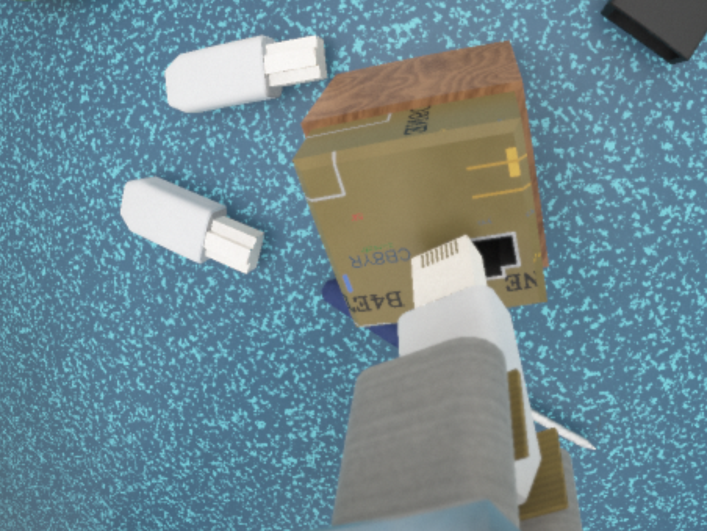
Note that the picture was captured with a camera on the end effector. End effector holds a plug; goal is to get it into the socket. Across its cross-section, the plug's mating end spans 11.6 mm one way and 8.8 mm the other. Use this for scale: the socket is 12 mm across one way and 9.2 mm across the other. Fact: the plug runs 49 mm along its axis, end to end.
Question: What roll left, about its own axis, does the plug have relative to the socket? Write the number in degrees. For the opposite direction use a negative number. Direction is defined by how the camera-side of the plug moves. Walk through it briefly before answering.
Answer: Across its leading end, its midline runs from [419, 268] to [474, 244]
Matched to the socket, that would run from [416, 262] to [476, 250]
So it's rolled about 16° left
Final answer: 16

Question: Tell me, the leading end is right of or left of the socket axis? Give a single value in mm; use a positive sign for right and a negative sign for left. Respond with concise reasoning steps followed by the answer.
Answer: Leading end at [446, 256], socket at [484, 254]
Gap along the axis ≈ 3.3 mm
Pushed straight in, it lands at [447, 246]
Its miss has a component of 37.4 px left
Scale that way ≈ 5.13 px/mm
Offset = 37.4 / 5.13 = 7.3 mm
Final answer: -7.3

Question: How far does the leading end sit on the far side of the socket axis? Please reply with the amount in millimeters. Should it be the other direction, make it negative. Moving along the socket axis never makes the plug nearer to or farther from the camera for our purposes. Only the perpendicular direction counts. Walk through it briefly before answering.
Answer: Leading end at [446, 256], socket at [484, 254]
Gap along the axis ≈ 3.3 mm
Pushed straight in, it lands at [447, 246]
Its miss has a component of 7.6 px closer to the camera
Scale that way ≈ 4.21 px/mm
Offset = 7.6 / 4.21 = 1.8 mm
Final answer: -1.8

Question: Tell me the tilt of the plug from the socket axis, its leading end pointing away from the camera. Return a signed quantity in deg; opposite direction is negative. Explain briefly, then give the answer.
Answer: If it were straight, the plug would be seen about 36° from end-on
It's seen about 45° from end-on
Its tail end leans 45 - 36 = 9° farther from the camera, so its leading end points closer to the camera
Final answer: -9

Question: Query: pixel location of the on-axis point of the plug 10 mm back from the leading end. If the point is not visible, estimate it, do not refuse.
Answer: [451, 296]

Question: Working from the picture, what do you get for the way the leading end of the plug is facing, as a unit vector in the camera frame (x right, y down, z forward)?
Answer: [-0.11, -0.64, 0.76]

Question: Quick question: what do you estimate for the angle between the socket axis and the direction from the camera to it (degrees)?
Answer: 35

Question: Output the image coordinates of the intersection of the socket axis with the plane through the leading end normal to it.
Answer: [484, 264]
